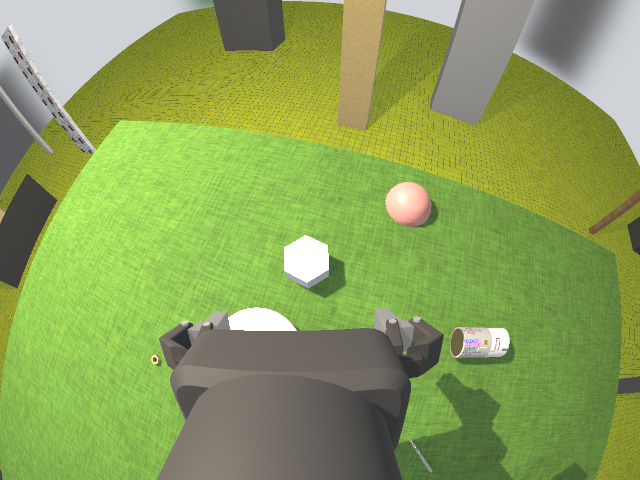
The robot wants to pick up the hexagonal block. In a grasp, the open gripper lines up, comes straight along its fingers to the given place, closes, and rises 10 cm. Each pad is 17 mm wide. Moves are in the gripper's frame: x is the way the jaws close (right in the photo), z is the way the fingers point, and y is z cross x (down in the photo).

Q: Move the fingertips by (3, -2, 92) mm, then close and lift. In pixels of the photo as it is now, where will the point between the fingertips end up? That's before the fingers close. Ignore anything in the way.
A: (308, 276)

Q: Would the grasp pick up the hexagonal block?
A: No.

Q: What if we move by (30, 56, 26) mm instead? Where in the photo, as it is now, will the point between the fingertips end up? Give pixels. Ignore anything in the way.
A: (341, 365)

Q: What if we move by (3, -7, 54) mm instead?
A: (307, 285)

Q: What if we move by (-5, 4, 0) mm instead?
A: (293, 329)

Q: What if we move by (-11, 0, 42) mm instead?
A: (290, 298)
